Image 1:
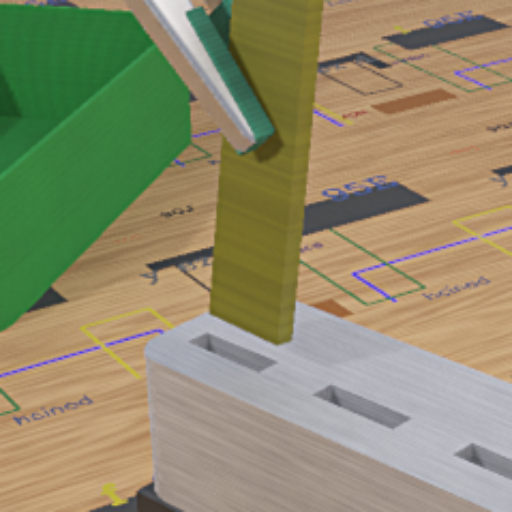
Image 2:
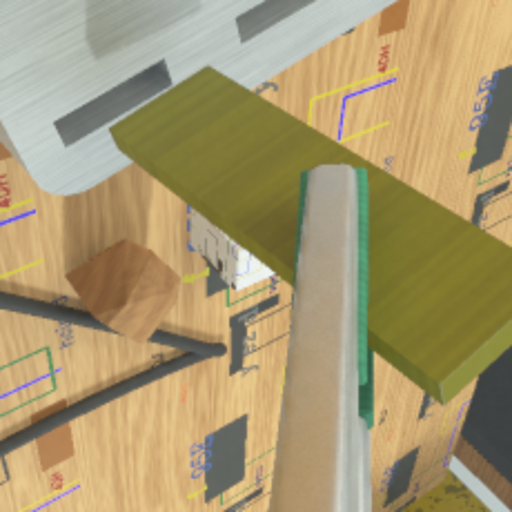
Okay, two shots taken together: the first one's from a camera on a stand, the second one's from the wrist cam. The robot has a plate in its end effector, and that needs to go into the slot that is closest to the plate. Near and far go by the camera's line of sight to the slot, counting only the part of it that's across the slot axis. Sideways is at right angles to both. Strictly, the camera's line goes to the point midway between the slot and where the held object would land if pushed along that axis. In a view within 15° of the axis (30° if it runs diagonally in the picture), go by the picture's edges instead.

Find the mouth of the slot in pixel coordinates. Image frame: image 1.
x=232, y=351
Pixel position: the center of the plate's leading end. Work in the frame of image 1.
x=249, y=327
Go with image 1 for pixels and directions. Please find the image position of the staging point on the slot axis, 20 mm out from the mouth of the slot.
x=228, y=281
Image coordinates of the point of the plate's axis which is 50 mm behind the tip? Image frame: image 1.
x=265, y=140
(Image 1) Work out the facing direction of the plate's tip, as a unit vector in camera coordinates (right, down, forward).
[-0.07, 0.93, 0.36]
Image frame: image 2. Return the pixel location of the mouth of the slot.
x=115, y=102
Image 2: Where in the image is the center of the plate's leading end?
x=163, y=106
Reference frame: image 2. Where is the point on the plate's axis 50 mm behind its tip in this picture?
x=321, y=215
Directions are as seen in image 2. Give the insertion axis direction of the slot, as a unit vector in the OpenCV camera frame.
[-0.63, -0.57, 0.53]
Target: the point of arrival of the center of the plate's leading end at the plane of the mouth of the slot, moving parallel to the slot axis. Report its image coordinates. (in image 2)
x=140, y=85
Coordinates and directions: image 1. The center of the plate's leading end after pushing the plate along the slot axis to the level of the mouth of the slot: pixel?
x=251, y=358
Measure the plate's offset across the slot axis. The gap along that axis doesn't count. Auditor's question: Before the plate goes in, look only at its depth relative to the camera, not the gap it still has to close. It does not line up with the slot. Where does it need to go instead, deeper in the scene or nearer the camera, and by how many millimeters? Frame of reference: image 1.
Deeper in the scene, 4 mm
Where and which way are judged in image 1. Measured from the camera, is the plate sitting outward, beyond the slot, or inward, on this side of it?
Inward
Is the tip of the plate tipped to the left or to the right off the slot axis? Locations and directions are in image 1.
Left
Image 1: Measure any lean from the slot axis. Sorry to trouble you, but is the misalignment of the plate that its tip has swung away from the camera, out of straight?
No
